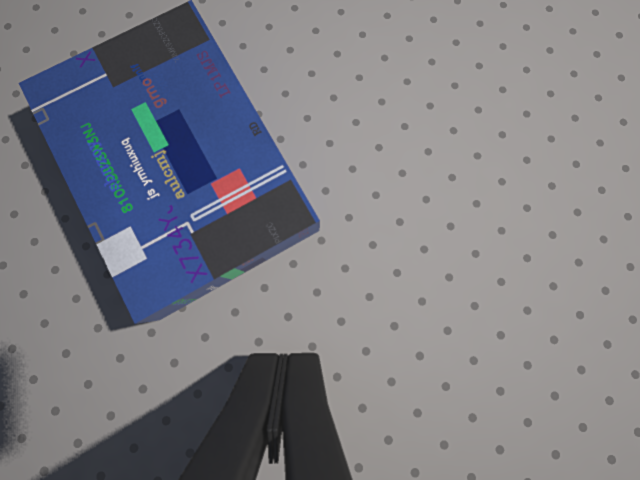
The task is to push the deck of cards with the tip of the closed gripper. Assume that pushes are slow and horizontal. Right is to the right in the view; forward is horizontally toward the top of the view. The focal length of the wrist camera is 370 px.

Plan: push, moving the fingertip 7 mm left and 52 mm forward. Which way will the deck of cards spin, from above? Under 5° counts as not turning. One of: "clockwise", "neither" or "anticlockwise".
anticlockwise
